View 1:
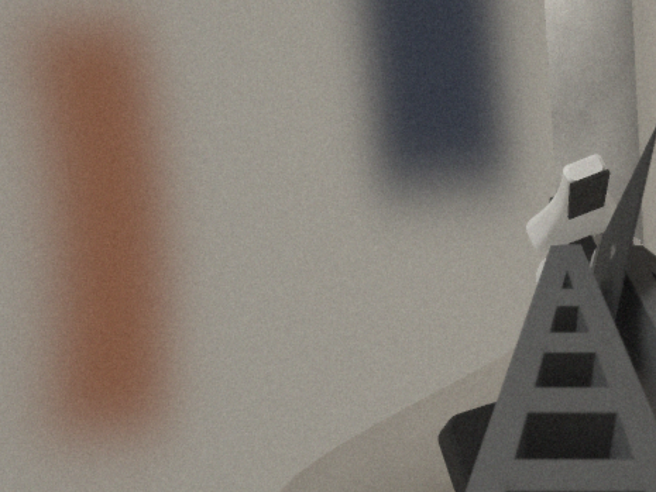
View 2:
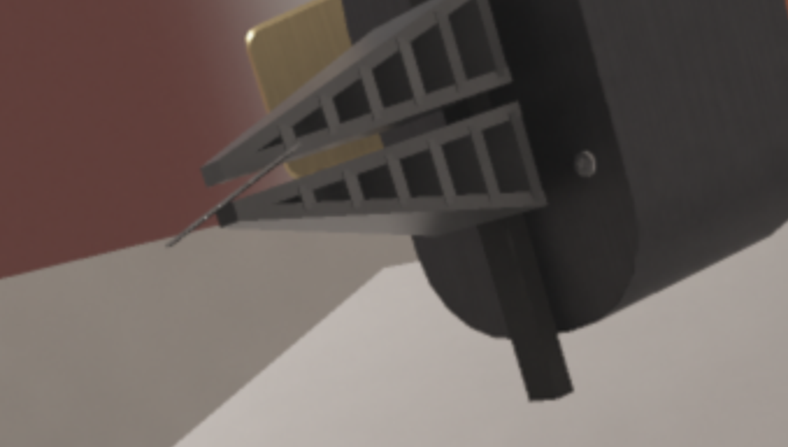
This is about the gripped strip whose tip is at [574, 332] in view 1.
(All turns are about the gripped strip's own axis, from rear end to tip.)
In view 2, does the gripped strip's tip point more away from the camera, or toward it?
toward

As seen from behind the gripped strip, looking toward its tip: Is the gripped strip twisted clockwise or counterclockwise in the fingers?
clockwise

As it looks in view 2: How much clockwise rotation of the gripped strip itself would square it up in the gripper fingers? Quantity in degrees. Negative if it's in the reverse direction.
17
